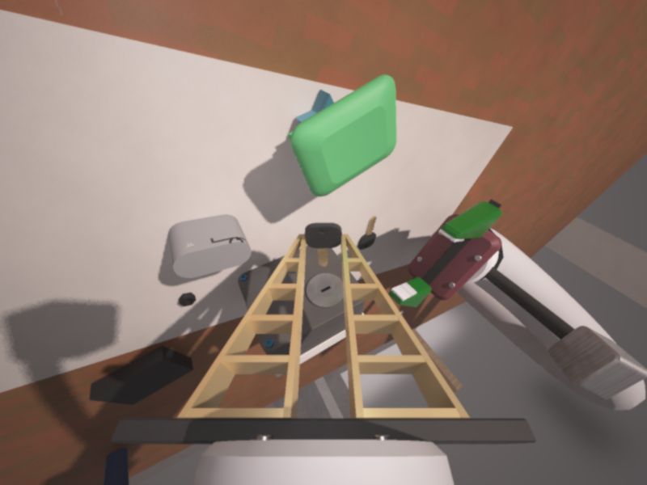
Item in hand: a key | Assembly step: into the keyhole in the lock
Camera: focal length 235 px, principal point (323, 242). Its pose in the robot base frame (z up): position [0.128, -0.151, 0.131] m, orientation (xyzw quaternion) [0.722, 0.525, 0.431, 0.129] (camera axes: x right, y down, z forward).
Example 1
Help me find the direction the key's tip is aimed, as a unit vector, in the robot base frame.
[0.99, 0.00, -0.11]
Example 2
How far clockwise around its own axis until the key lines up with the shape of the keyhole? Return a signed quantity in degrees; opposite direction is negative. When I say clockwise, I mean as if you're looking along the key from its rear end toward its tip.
-29
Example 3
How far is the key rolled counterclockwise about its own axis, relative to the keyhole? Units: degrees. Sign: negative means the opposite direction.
-29
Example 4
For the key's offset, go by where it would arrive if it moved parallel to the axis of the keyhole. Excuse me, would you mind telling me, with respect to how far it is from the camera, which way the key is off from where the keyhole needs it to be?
Too far from the camera
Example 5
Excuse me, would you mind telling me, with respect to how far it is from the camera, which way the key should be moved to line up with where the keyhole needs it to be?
Nearer the camera
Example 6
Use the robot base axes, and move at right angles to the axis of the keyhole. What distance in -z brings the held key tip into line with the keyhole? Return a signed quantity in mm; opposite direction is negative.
-3.9
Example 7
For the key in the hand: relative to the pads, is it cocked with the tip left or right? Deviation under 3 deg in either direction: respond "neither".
neither
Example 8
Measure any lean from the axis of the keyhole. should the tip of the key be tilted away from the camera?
no
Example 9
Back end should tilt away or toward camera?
away
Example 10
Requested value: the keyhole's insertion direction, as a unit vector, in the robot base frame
[1.00, -0.05, 0.00]
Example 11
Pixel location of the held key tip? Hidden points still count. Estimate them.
(324, 265)
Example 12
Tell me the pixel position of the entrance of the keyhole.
(325, 289)
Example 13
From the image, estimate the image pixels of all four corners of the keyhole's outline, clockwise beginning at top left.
(320, 290), (329, 285), (331, 288), (321, 292)
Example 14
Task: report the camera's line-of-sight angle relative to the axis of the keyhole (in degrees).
31
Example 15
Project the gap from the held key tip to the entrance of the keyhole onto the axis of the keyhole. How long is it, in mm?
24.7 mm
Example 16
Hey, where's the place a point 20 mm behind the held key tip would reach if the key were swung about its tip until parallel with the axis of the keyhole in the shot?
(323, 245)
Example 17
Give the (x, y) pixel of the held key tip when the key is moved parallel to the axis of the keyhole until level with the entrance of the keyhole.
(325, 284)
